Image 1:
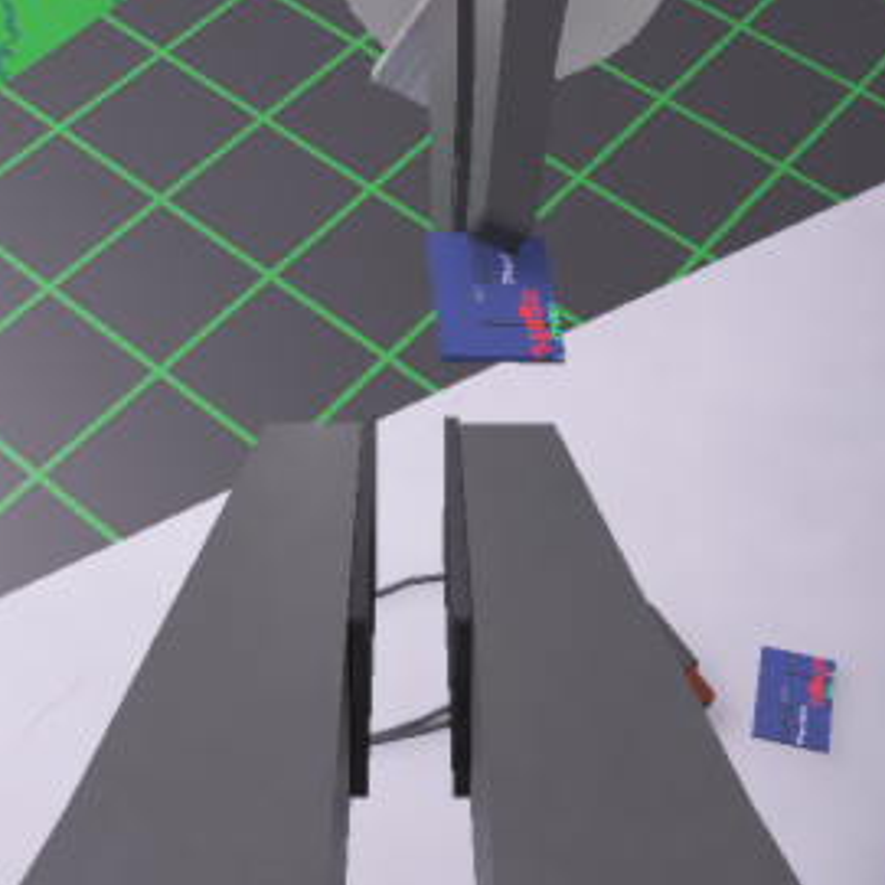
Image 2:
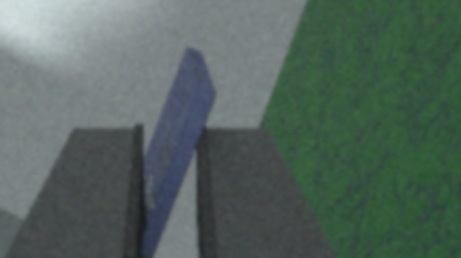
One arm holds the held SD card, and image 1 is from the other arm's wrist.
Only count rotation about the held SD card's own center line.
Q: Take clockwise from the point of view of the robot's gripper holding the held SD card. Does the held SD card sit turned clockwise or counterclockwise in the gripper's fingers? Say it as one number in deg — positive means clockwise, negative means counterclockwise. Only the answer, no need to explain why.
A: 20.8
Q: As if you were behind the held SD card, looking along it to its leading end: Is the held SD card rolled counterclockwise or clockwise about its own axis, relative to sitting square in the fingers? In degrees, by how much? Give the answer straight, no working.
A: Clockwise, 20.8°
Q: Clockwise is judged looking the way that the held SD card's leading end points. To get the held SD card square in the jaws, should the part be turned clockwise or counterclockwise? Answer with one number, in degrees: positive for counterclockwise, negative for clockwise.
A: 20.8
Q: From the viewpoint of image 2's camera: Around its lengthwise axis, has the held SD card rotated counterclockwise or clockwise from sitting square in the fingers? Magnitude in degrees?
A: Clockwise, 20.8°
